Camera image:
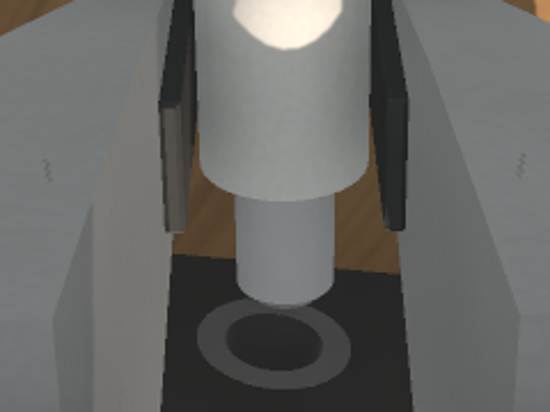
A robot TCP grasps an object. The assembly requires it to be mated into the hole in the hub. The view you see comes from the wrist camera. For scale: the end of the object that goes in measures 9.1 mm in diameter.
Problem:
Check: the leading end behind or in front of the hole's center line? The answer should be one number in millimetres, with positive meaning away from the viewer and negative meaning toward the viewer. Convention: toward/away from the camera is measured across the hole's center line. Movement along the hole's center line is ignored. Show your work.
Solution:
Leading end at [285, 289], hole at [274, 341]
Gap along the axis ≈ 6.4 mm
Pushed straight in, it lands at [278, 345]
Its miss has a component of 2.9 px toward the viewer
Scale that way ≈ 6.01 px/mm
Offset = 2.9 / 6.01 = 0.5 mm
So: -0.5
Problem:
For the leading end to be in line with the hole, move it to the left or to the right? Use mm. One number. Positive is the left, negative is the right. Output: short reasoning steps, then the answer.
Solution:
Leading end at [285, 289], hole at [274, 341]
Gap along the axis ≈ 6.4 mm
Pushed straight in, it lands at [278, 345]
Its miss has a component of 4.7 px to the right
Scale that way ≈ 10.39 px/mm
Offset = 4.7 / 10.39 = 0.5 mm
So: 0.5
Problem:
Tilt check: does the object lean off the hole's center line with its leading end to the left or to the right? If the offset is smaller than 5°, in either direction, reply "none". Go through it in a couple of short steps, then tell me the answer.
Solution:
Leading end at [285, 289]
20 mm back along its center line: [283, 99]
If it were straight, that would be at [310, 101]
The difference has a component of 26.6 px to the left
At about 11.29 px/mm, that's 26.6 / 11.29 = 2.4 mm
Its back end leans asin(2.4 / 20) = 7° that way, so its leading end points to the right
So: Right
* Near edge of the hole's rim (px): [270, 370]
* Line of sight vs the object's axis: 57°
